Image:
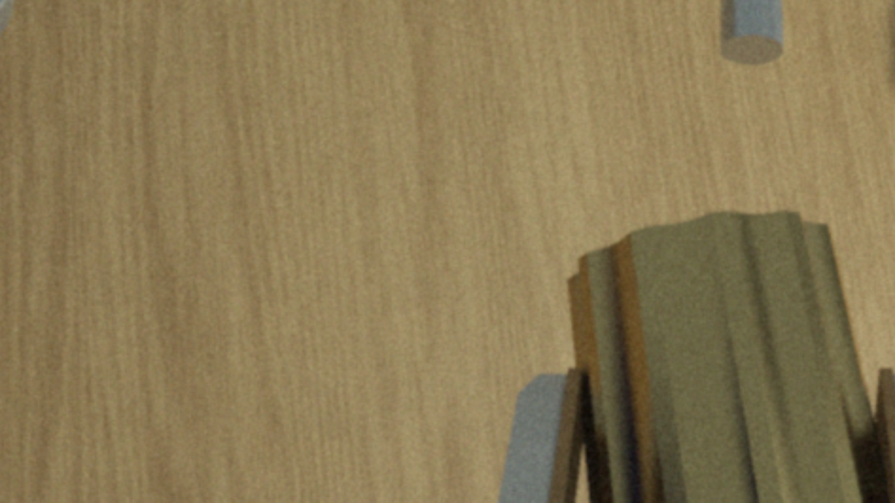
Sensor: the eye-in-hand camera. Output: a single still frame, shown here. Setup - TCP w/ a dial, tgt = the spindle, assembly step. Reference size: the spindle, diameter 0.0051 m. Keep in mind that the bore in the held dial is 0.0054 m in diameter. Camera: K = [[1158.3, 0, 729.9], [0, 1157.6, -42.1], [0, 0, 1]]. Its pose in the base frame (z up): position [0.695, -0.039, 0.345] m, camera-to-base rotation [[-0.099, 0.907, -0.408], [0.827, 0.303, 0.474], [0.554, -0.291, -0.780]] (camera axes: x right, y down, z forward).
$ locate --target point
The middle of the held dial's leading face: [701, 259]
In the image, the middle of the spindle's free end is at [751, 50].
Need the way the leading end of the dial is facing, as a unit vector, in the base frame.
[-0.96, -0.15, -0.25]

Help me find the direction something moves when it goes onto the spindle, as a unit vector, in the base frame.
[-0.98, 0.00, -0.18]

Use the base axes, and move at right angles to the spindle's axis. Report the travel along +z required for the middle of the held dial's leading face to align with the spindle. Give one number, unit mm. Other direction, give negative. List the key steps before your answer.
Move right ≈ 3.8 mm, along [-0.10, 0.83, 0.55]
Move to the far side ≈ -2.0 mm, along [0.15, 0.56, -0.82]
z: 3.8 × 0.55 + -2.0 × -0.82 = 3.7 mm
So: 3.7

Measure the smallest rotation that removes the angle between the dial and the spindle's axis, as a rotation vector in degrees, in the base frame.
[2, 5, -9]

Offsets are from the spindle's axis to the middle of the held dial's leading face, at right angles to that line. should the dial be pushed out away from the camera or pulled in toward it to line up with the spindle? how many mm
pulled in toward the camera, 2.0 mm

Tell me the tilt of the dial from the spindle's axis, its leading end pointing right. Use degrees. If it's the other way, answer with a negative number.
-10
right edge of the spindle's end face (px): [783, 50]
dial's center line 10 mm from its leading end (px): [724, 400]
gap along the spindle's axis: 16.3 mm
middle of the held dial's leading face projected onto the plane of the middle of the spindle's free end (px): [703, 62]
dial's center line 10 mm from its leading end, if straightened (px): [699, 402]
